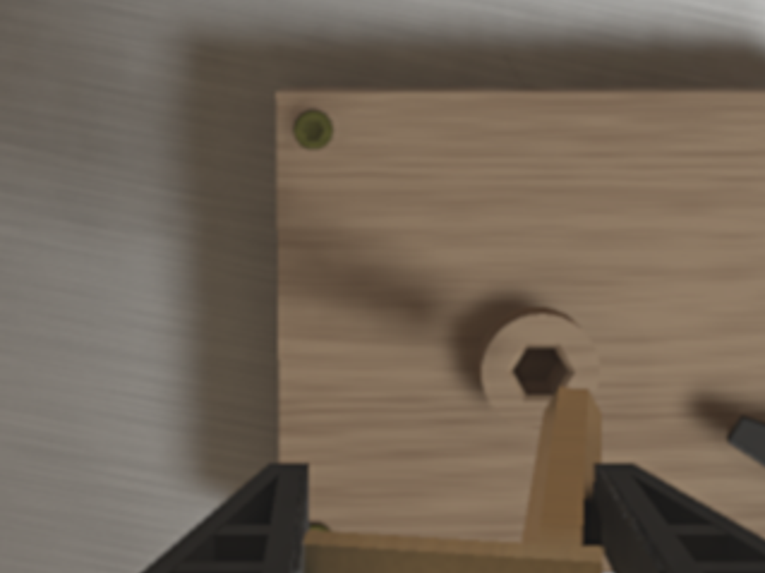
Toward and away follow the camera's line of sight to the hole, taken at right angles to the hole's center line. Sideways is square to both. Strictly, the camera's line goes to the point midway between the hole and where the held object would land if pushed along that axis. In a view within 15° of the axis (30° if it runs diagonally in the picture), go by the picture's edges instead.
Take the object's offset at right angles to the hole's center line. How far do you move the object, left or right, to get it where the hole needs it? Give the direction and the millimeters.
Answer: 1 mm left

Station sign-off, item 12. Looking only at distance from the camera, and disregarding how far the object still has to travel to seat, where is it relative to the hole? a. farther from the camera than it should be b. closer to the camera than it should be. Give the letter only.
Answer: a

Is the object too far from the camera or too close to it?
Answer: Too far from the camera, by 2 mm.

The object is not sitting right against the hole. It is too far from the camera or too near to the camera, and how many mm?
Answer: Too far from the camera, by 2 mm.

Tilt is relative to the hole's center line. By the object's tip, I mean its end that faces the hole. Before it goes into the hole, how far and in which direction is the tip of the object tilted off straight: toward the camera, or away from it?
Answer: 6° away from the camera

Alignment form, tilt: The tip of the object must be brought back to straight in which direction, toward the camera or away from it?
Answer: The tip must be brought back 6° toward the camera.

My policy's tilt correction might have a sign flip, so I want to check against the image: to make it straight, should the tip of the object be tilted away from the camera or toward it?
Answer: The tip should be tilted toward the camera.

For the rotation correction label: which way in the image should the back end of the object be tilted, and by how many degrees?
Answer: Right, 8°

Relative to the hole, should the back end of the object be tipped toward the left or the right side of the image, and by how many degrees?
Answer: Toward the right side, 8 degrees
